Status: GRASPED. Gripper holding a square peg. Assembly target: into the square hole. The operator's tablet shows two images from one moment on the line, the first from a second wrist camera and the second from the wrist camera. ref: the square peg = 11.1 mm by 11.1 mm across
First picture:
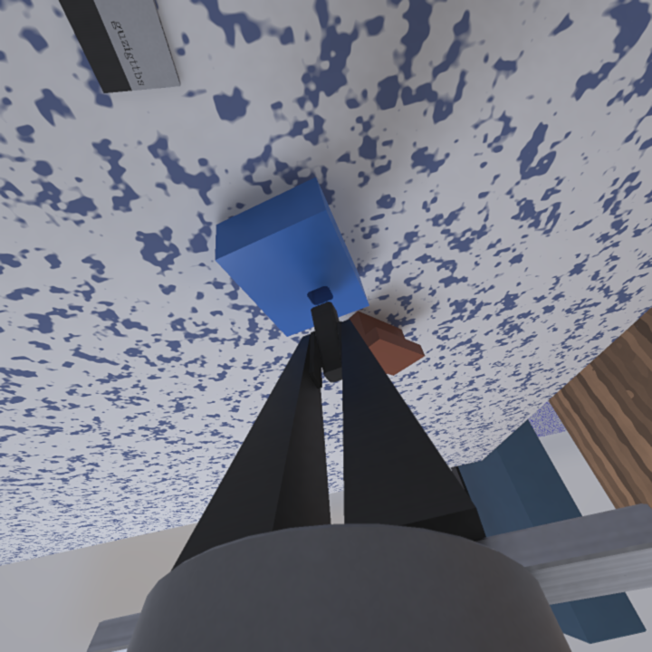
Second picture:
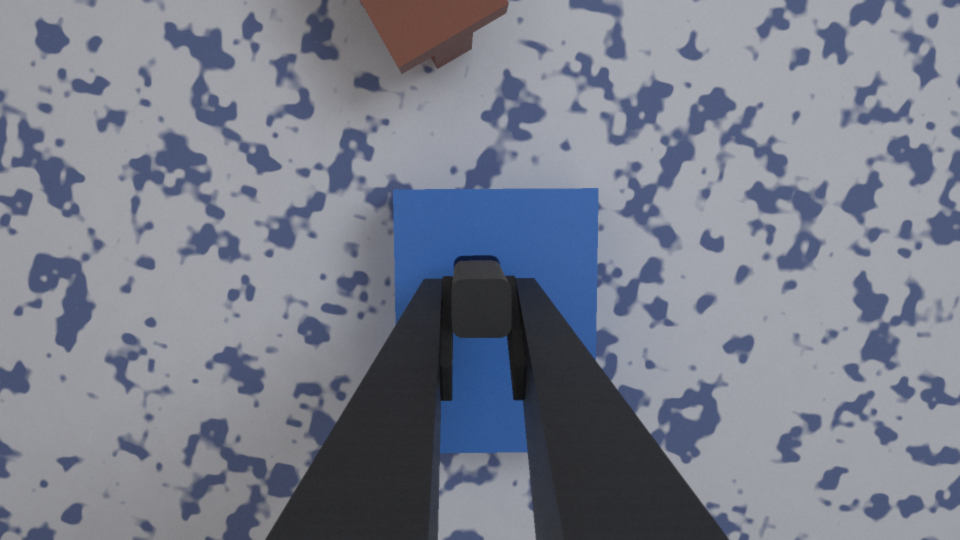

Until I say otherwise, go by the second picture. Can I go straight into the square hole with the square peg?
Yes. It's lined up and straight, so guide it straight in.
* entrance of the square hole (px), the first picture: (320, 295)
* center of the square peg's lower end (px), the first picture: (323, 310)
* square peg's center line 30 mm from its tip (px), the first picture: (336, 363)
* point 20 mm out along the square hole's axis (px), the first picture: (327, 327)
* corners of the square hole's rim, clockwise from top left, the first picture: (305, 293), (326, 284), (334, 298), (314, 306)
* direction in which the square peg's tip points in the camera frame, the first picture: [-0.18, -0.79, 0.59]
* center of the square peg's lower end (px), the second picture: (477, 284)
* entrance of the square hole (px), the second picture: (476, 278)
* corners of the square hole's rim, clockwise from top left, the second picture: (453, 255), (499, 255), (499, 301), (453, 301)
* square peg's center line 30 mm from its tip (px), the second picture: (480, 304)
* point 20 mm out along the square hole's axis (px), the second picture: (478, 289)
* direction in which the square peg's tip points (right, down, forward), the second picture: [-0.01, -0.12, 0.99]
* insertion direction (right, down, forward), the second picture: [-0.01, -0.12, 0.99]
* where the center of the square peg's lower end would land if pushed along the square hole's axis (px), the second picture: (476, 278)
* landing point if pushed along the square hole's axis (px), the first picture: (320, 295)
